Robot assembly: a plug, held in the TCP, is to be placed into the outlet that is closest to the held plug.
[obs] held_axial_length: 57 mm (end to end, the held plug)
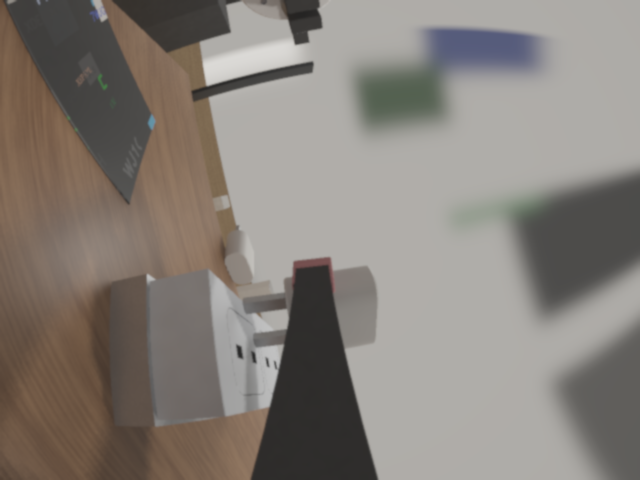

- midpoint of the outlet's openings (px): [247, 354]
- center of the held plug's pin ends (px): [249, 324]
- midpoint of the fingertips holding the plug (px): [319, 307]
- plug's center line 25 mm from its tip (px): [303, 317]
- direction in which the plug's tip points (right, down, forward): [-0.99, 0.14, -0.08]
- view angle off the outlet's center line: 74.6°
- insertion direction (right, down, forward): [-0.98, 0.22, -0.02]
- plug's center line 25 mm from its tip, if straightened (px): [302, 313]
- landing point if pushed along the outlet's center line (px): [244, 325]

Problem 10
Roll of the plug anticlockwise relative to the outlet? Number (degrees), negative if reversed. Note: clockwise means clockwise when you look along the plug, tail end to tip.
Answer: -33.8

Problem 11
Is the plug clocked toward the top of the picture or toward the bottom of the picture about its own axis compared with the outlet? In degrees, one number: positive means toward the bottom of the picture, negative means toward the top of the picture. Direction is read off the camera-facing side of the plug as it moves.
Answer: -33.8

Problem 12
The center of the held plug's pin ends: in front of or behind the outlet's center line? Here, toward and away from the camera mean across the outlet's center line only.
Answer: behind

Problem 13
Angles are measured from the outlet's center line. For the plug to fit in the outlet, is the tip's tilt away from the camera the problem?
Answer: No
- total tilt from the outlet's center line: 5.7°
